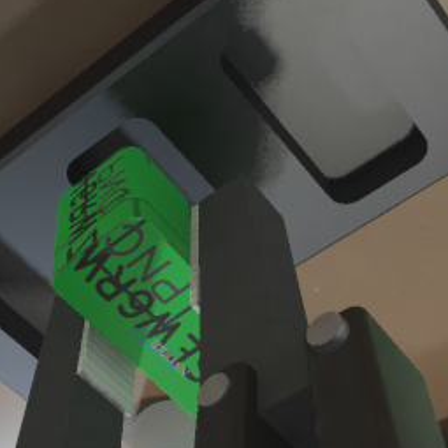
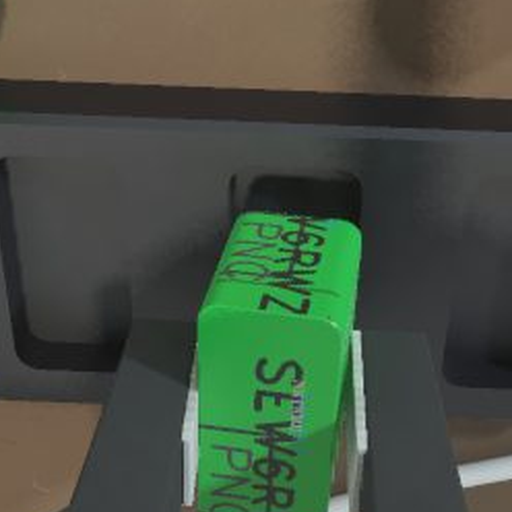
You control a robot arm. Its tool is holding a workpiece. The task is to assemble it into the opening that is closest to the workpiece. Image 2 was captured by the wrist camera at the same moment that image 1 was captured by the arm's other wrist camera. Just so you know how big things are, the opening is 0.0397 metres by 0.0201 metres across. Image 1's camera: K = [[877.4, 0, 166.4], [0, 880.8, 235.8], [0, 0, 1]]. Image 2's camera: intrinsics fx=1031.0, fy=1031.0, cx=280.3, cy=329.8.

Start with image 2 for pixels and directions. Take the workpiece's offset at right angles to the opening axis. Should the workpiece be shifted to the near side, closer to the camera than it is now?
Yes
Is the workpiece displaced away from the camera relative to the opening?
Yes
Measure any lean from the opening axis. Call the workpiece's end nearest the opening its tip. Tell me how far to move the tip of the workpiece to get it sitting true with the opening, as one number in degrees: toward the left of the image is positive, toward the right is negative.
7°
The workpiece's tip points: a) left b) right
b
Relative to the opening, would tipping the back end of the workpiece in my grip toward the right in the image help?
Yes
